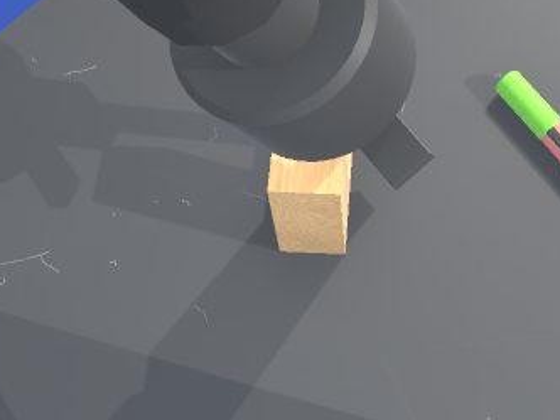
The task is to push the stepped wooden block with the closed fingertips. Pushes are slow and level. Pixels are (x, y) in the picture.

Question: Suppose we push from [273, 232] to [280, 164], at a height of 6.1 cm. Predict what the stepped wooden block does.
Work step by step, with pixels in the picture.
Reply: In the picture, it goes mostly up.
The center of mass is at [313, 184]. Projected to the push's height, it's at [309, 154].
The push's line passes left of the center of mass.
Pushing up, left of the center of mass, turns it clockwise.
Answer: It slides, and turns clockwise by about 30° (seen from above).
